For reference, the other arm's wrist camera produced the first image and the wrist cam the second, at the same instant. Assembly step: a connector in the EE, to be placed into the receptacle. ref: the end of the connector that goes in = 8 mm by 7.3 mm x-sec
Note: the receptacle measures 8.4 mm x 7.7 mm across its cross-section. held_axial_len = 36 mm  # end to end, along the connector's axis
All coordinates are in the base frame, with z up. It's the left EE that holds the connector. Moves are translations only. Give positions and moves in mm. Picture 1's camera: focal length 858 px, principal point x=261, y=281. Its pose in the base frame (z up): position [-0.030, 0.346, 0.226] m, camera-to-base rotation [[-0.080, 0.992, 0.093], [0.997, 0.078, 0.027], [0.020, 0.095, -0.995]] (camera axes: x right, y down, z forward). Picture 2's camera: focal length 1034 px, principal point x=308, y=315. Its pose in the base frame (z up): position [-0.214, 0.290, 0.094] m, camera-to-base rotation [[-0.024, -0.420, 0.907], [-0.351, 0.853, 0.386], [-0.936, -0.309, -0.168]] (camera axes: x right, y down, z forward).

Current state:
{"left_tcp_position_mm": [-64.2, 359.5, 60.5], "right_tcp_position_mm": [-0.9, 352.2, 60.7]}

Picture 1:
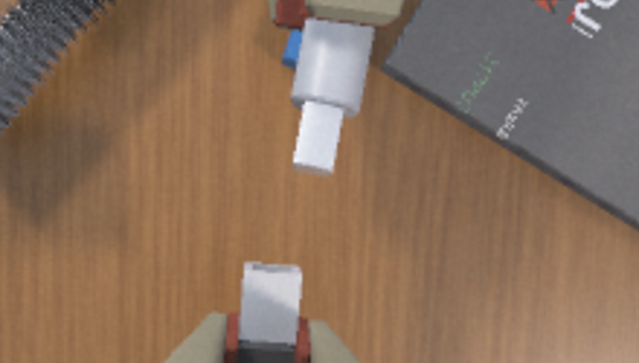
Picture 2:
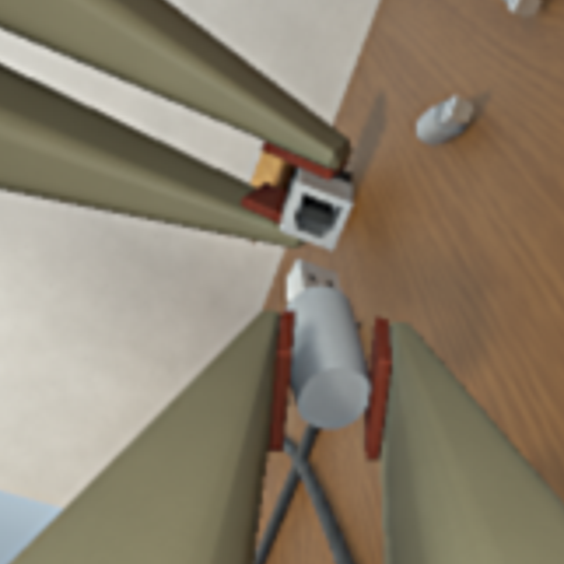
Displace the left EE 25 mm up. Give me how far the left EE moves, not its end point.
[0.0, 0.0, 25.0]
